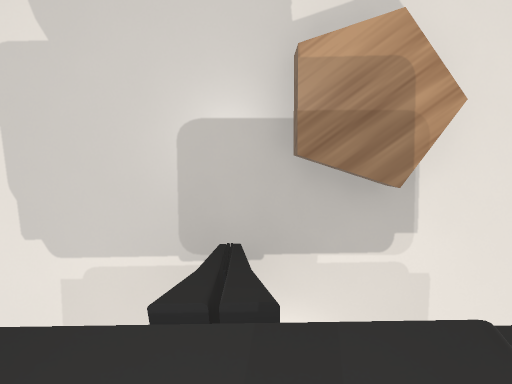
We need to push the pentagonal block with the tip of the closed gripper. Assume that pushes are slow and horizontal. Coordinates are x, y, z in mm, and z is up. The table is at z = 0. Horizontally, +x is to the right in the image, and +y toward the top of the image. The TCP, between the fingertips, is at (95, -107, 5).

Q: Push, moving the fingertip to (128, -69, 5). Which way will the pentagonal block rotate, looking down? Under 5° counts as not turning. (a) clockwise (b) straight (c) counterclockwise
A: b

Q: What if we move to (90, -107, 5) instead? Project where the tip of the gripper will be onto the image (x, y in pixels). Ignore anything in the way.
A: (215, 257)

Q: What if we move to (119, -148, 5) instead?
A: (307, 383)

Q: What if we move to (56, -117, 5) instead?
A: (111, 286)
